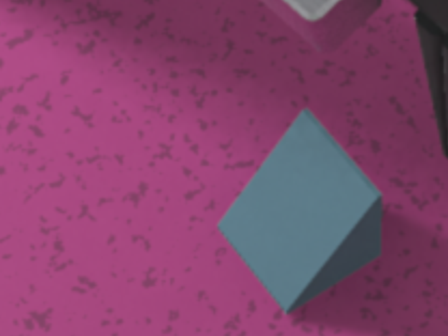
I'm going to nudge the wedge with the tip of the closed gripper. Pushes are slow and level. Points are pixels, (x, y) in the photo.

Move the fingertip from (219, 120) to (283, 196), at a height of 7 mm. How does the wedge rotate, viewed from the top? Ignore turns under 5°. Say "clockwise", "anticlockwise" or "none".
none
